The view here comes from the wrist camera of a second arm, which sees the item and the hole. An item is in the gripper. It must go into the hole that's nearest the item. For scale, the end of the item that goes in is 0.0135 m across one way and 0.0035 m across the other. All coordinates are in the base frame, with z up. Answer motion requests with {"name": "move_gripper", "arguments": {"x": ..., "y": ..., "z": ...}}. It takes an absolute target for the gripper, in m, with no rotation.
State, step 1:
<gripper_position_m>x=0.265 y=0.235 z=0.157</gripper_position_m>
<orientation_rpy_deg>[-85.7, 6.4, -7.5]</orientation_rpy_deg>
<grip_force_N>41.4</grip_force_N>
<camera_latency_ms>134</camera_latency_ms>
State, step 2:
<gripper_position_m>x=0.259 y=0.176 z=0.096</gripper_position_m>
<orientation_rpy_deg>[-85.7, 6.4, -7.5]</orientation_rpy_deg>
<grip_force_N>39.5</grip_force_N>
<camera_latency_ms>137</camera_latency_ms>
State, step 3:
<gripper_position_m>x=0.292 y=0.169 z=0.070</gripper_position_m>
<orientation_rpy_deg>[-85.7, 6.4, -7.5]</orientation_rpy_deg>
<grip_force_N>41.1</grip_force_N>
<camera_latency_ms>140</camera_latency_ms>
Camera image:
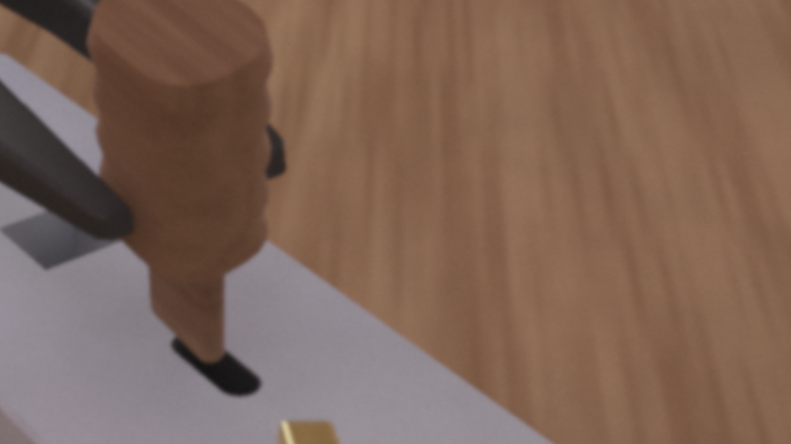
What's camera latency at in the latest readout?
140 ms

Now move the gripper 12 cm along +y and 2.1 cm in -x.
{"name": "move_gripper", "arguments": {"x": 0.271, "y": 0.289, "z": 0.070}}
